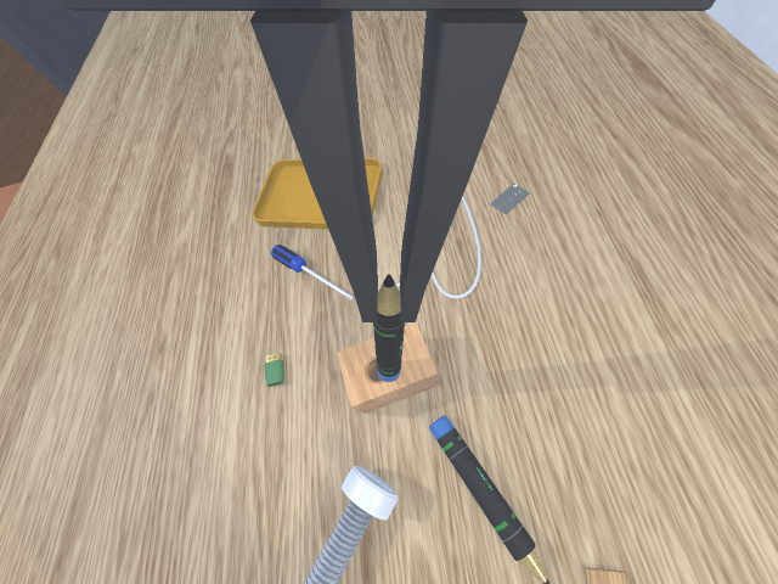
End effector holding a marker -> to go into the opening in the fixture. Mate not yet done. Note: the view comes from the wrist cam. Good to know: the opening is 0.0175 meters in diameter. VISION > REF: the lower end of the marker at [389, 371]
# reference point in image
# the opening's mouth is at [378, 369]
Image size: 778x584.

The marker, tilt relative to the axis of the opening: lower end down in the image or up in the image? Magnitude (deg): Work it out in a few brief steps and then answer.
Lower end at [389, 371]
50 mm back along its center line: [389, 341]
If it were straight, that would be at [373, 351]
The difference has a component of 10.2 px up in the image
At about 1.66 px/mm, that's 10.2 / 1.66 = 6.1 mm
Its tail end leans asin(6.1 / 50) = 7° that way, so its lower end points down in the image
Answer: 7 degrees down

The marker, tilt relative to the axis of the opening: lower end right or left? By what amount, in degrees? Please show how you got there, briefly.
Lower end at [389, 371]
50 mm back along its center line: [389, 341]
If it were straight, that would be at [373, 351]
The difference has a component of 15.2 px right
At about 1.67 px/mm, that's 15.2 / 1.67 = 9.1 mm
Its tail end leans asin(9.1 / 50) = 10° that way, so its lower end points left
Answer: 10 degrees left

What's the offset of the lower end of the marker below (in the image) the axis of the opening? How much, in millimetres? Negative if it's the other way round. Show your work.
Lower end at [389, 371], opening at [378, 369]
Gap along the axis ≈ 5.9 mm
Pushed straight in, it lands at [390, 372]
Its miss has a component of 4.2 px down in the image
Scale that way ≈ 1.36 px/mm
Offset = 4.2 / 1.36 = 3.1 mm
Answer: 3.1

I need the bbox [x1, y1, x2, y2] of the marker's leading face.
[378, 361, 399, 381]

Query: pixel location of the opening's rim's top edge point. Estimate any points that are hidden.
[378, 357]

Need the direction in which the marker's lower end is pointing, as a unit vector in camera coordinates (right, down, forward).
[0.00, 0.55, 0.84]

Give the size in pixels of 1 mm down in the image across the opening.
1.4
